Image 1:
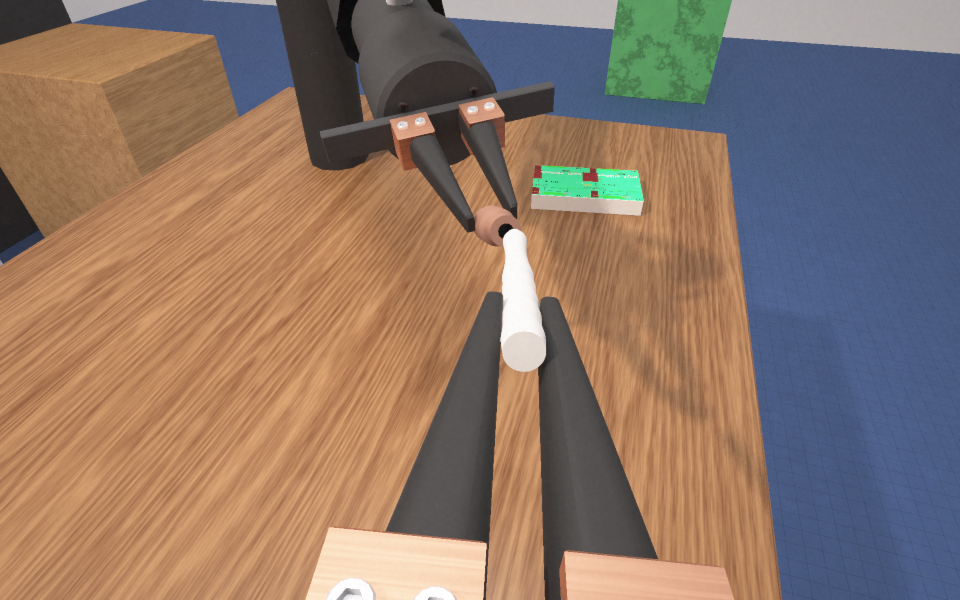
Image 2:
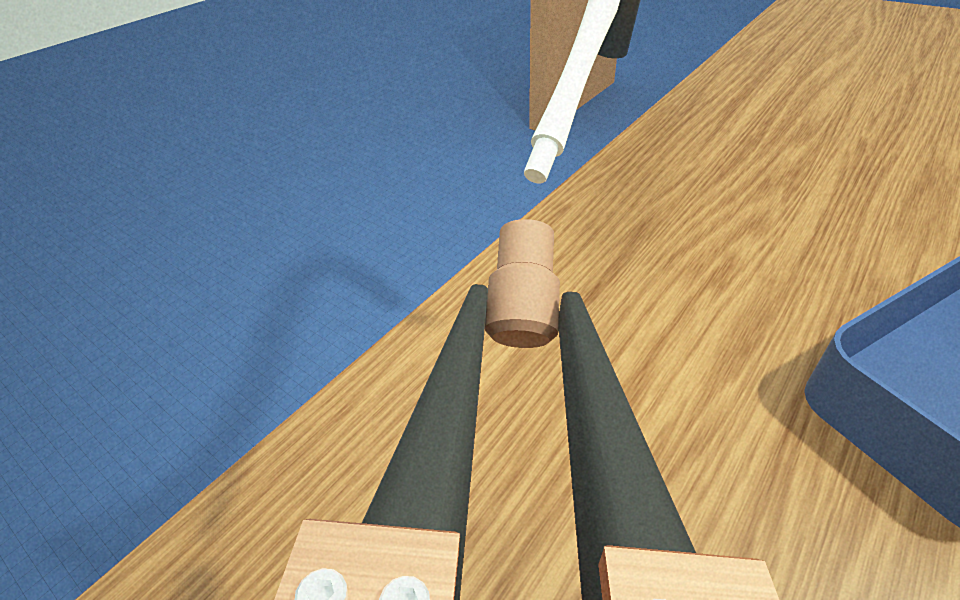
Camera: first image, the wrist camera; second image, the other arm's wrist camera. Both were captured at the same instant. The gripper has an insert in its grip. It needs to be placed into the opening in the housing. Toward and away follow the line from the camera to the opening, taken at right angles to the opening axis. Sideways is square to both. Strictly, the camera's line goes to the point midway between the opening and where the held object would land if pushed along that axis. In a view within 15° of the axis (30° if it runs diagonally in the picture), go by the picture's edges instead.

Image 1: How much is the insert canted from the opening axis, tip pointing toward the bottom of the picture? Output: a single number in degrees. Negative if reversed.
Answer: -9
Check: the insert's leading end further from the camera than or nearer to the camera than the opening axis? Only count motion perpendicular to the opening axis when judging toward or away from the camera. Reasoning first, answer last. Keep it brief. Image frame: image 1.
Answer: Image 1: tip at (514, 236), opening at (505, 231)
Image 2: tip at (534, 176), opening at (526, 233)
Let g be the gap along the axis, d the offset away from image 1's camera, and s the offset downward in image 1
s ≈ 0.4 mm
In image 1 it looks 3.4 mm out along the axis: 0.3 g + 0.95 d = 3.4
In image 2 it looks 12.7 mm out along the axis: 0.88 g - 0.28 d - 0.39 s = 12.7
Solving: g = 14.3 mm, d = -0.9 mm
Answer: Nearer
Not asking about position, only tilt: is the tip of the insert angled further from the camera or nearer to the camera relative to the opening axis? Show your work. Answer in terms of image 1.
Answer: Tip at (514, 236)
50 mm back along its center line: (517, 274)
If it were straight, that would be at (572, 265)
The difference has a component of 41.8 px nearer to the camera
At about 3.7 px/mm, that's 41.8 / 3.7 = 11.3 mm
Its tail end leans asin(11.3 / 50) = 13° that way, so its tip points further from the camera
Answer: Further
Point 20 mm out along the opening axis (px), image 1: (522, 239)
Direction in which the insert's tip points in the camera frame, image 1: [0.05, -0.30, 0.95]
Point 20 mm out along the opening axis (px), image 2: (531, 156)
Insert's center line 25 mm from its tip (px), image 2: (568, 92)
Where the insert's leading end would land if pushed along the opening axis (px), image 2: (531, 232)
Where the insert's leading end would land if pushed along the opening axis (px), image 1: (503, 231)
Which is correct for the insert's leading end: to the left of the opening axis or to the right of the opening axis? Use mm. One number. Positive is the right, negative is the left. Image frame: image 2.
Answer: +1.1
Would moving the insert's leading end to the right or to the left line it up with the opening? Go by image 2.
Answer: Left
